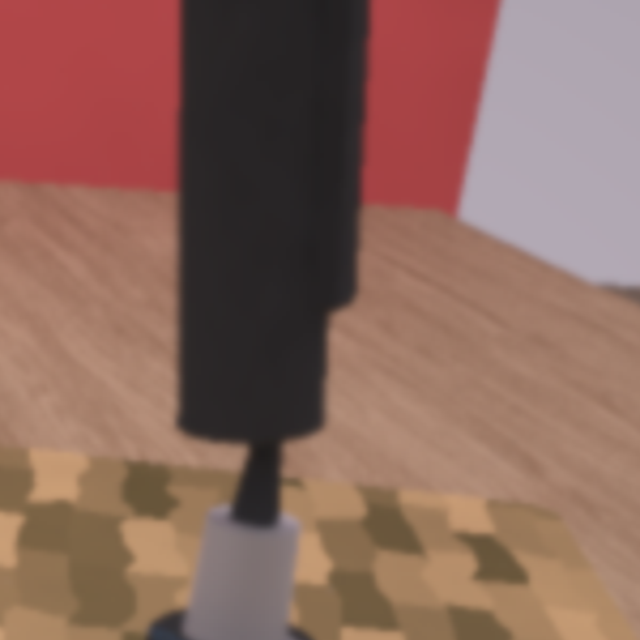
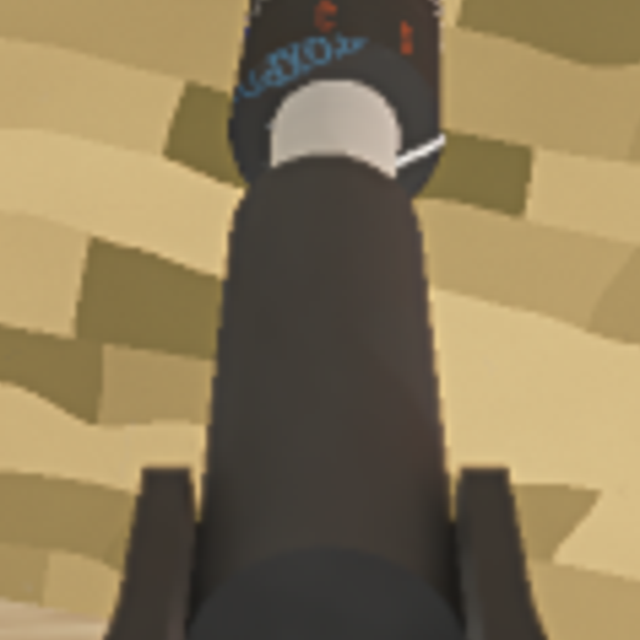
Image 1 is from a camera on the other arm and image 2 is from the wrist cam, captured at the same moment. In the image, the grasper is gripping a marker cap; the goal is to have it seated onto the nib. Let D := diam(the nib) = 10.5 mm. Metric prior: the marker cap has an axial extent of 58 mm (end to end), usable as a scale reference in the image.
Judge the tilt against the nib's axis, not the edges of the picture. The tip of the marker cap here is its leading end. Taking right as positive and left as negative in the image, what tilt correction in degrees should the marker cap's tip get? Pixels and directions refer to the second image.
1.7°
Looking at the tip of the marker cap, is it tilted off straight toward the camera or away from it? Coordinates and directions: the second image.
Away
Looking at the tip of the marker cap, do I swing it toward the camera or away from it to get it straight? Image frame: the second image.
Toward
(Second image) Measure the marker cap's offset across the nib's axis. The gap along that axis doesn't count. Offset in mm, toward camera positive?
1.9 mm
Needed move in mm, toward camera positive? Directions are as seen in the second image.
-1.9 mm
